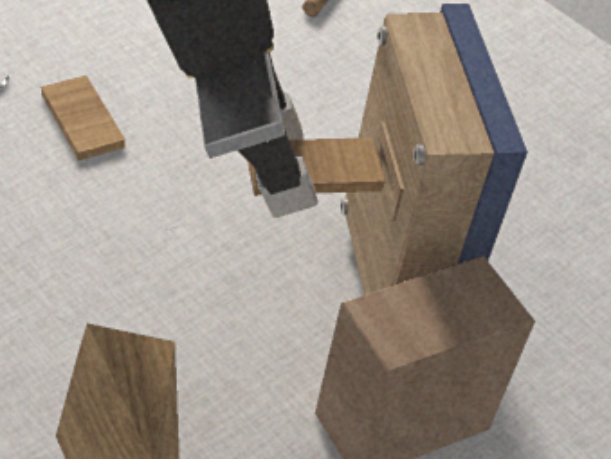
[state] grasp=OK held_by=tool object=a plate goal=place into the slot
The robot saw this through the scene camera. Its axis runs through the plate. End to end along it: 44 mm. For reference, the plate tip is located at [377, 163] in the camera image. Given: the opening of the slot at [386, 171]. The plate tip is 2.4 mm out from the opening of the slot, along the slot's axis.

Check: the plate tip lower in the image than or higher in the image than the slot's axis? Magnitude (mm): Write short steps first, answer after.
Tip at [377, 163], slot at [386, 171]
Gap along the axis ≈ 2.4 mm
Pushed straight in, it lands at [384, 163]
Its miss has a component of 7.5 px toward the top of the picture
Scale that way ≈ 2.91 px/mm
Offset = 7.5 / 2.91 = 2.6 mm
=> higher, 2.6 mm
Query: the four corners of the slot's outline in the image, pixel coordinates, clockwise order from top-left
[381, 143], [394, 188], [391, 200], [378, 154]
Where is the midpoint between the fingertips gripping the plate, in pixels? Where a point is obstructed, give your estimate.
[287, 169]
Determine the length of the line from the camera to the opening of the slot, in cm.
43.6 cm
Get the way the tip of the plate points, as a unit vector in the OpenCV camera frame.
[0.99, -0.04, 0.11]
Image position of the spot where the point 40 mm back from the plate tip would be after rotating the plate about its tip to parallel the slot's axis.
[262, 166]
